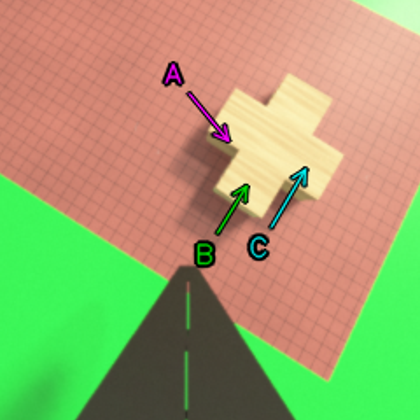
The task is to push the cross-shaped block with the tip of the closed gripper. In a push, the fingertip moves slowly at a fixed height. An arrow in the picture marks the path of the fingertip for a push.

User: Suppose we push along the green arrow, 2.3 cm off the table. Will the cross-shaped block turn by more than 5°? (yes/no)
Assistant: no
